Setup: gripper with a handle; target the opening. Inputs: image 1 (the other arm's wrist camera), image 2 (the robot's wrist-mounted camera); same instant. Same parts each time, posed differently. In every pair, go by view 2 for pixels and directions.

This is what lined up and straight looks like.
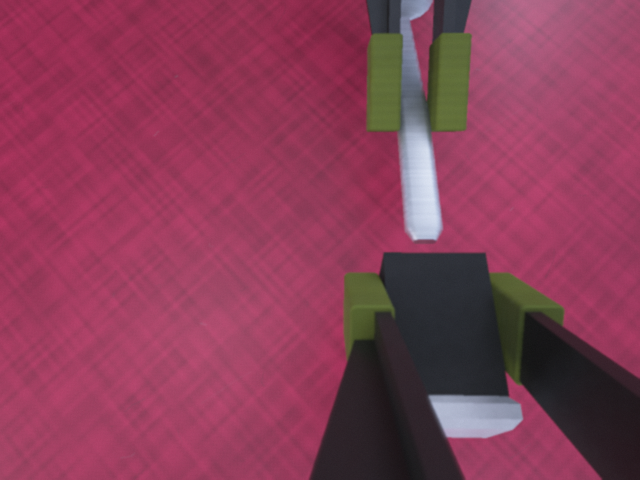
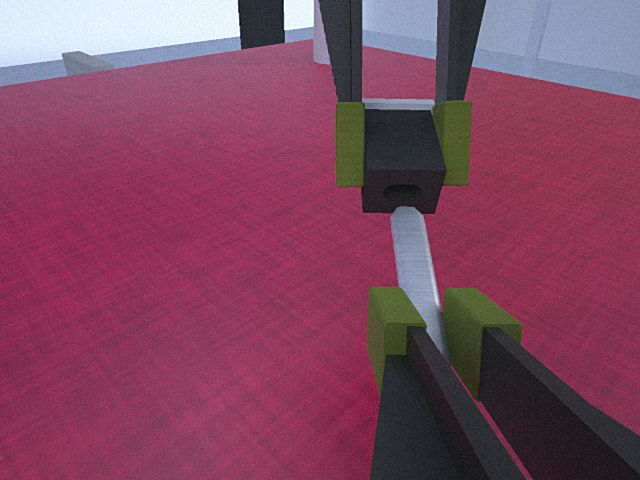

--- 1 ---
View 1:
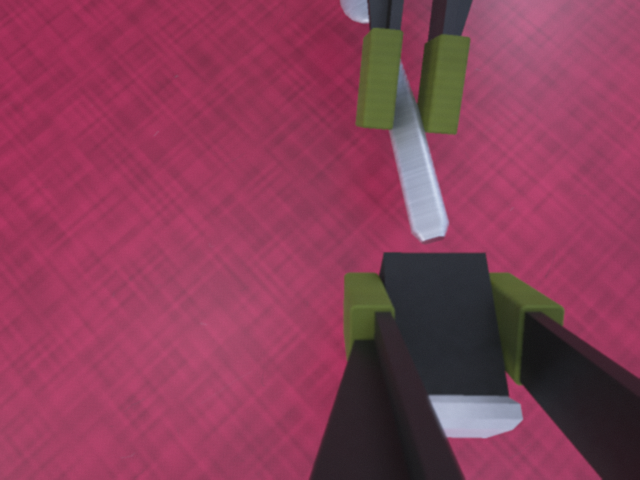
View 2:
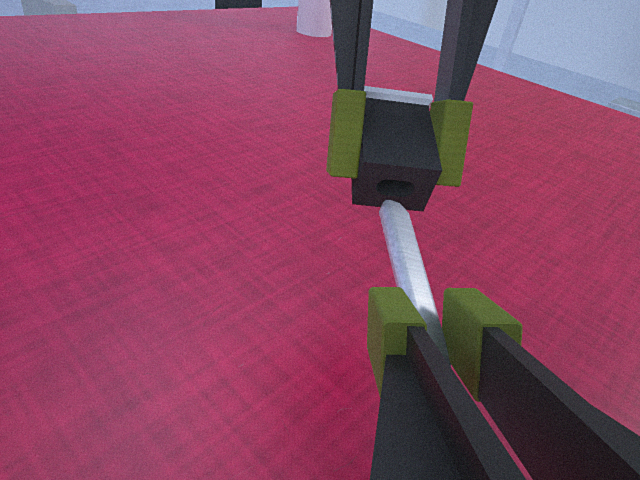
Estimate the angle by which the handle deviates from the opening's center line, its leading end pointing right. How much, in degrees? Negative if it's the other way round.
-7
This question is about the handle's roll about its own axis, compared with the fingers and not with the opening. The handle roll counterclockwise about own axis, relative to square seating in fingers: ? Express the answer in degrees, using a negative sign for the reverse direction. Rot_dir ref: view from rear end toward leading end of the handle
-30
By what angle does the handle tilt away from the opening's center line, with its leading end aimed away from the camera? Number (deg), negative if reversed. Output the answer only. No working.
-2
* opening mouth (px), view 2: (395, 188)
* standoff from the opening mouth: 8.7 mm

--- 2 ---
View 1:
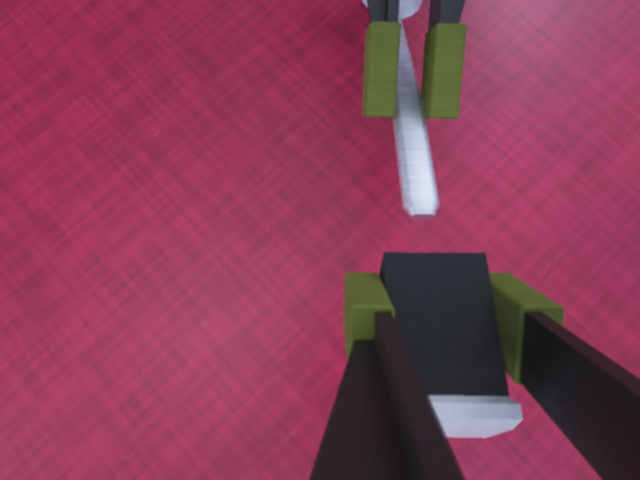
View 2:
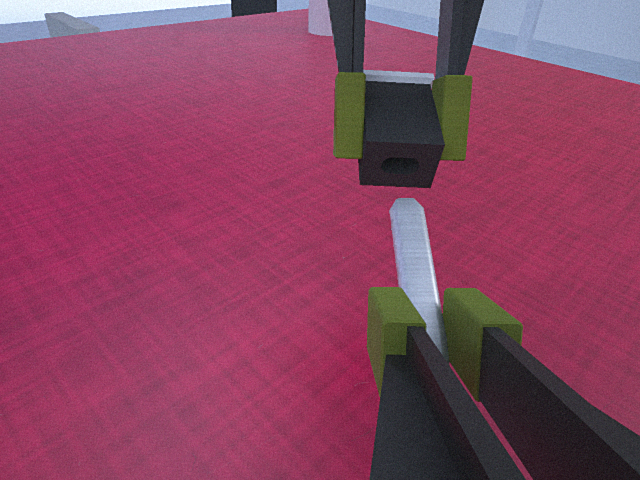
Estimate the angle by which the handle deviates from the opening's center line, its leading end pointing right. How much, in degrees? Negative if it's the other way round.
0
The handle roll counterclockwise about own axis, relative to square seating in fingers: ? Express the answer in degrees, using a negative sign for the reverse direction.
0
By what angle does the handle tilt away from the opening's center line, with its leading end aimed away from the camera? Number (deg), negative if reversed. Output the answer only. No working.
-3
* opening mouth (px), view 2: (400, 165)
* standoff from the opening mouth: 17.1 mm

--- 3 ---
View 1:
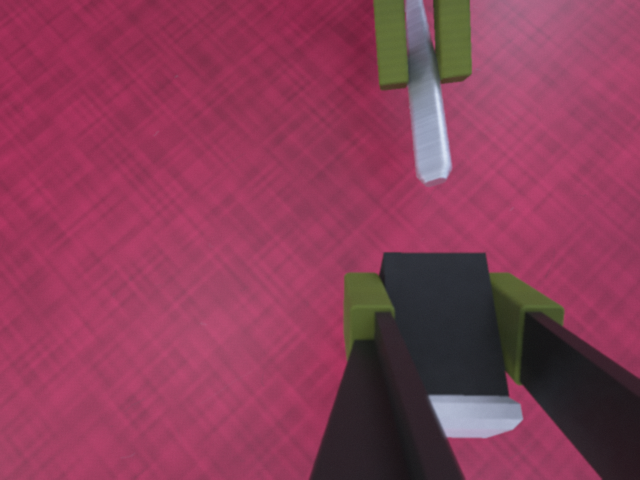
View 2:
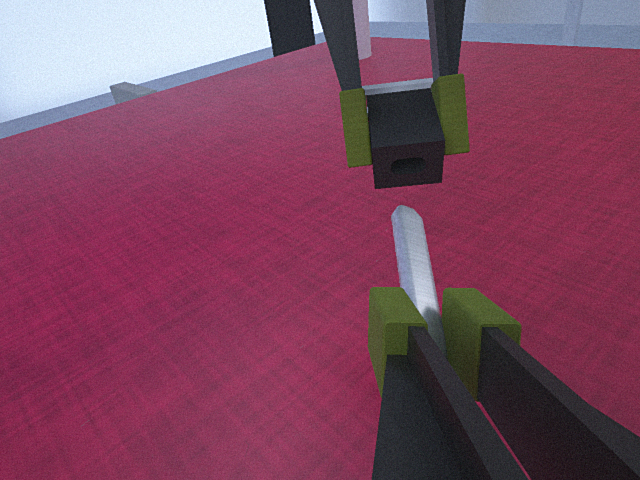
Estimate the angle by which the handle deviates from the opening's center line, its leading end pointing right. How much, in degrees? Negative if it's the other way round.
0
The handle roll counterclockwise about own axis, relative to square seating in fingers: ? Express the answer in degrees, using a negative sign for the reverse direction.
-23
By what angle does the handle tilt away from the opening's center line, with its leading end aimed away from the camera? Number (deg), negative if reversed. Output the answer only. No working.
0
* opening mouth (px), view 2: (408, 166)
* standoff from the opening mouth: 27.1 mm

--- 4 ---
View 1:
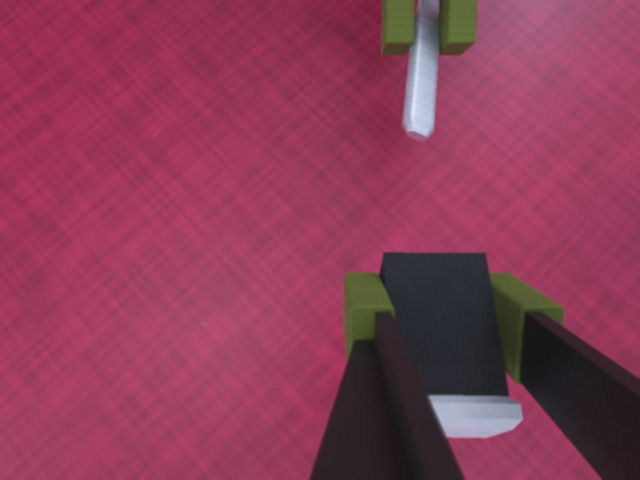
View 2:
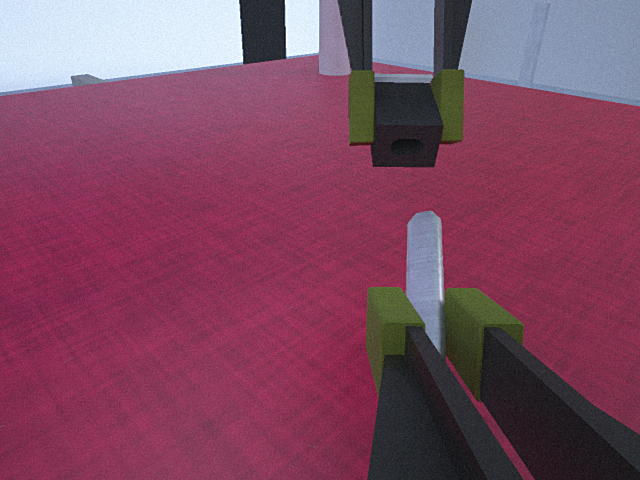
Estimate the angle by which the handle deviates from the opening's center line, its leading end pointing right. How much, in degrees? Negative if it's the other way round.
8
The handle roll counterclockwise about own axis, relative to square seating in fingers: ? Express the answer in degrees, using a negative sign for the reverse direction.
24
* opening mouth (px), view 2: (407, 147)
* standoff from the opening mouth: 45.4 mm
